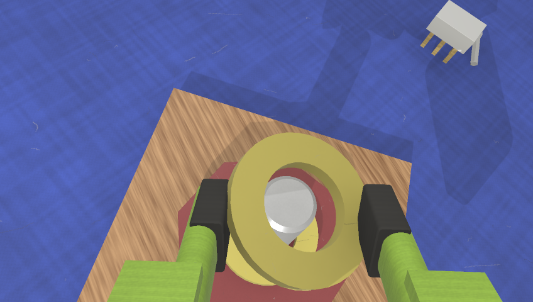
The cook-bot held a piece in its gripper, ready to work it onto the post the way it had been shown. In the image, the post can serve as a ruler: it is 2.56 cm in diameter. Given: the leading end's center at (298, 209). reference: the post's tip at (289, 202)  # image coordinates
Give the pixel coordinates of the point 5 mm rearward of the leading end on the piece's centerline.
(304, 206)
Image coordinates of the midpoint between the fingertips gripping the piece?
(295, 205)
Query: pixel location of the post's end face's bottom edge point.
(289, 227)
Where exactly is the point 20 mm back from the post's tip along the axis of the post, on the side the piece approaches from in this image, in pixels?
(299, 187)
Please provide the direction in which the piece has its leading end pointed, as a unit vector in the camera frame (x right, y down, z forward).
[-0.40, 0.36, 0.84]
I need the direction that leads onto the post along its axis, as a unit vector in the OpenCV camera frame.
[-0.15, 0.41, 0.90]
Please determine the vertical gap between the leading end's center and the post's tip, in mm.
21.9
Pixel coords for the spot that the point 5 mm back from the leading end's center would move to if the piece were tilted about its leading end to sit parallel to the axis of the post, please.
(301, 205)
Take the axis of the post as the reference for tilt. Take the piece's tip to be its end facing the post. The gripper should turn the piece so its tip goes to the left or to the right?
So the tip goes to the right.
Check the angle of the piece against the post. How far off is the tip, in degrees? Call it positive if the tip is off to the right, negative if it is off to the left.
-15°
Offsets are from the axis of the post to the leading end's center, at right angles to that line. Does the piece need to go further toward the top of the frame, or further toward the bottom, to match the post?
Further toward the top
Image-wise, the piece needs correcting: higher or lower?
Higher
